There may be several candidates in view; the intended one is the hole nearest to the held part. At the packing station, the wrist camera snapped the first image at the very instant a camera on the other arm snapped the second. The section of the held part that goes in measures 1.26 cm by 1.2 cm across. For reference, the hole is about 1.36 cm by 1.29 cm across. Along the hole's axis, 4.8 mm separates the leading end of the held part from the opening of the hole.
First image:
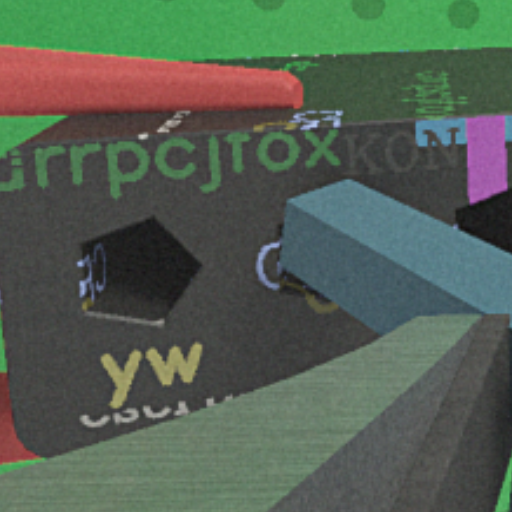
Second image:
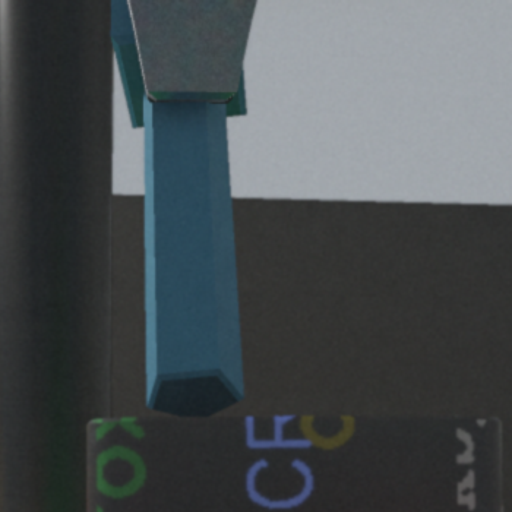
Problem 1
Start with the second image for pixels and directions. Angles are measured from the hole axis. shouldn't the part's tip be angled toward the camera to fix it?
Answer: no
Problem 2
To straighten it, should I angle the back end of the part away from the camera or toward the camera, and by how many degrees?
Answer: Toward the camera, 27 degrees
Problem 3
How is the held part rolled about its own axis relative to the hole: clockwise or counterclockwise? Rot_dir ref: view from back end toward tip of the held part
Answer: Clockwise
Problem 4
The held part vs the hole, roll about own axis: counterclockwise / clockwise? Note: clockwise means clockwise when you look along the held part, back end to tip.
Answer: Clockwise
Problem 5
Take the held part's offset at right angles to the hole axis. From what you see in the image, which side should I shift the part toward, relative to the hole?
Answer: The right
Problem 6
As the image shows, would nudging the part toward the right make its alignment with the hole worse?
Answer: No
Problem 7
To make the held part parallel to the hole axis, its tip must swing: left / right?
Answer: Left
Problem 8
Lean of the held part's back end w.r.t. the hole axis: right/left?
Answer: Left
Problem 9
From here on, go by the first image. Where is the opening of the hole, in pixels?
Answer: [328, 254]
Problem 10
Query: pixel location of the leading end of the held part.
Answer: [325, 228]
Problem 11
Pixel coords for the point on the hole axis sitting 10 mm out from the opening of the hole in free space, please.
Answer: [321, 283]
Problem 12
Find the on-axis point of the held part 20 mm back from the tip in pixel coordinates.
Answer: [400, 271]
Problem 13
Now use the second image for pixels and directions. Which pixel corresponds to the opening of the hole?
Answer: [234, 435]
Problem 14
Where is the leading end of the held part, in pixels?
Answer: [193, 398]
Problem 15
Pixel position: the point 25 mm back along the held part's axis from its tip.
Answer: [187, 244]
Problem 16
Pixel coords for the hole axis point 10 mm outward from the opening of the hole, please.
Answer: [233, 356]
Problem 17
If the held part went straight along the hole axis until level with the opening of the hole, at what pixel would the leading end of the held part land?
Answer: [193, 435]
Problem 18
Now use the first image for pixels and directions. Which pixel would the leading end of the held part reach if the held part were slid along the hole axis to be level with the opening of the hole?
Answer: [328, 216]
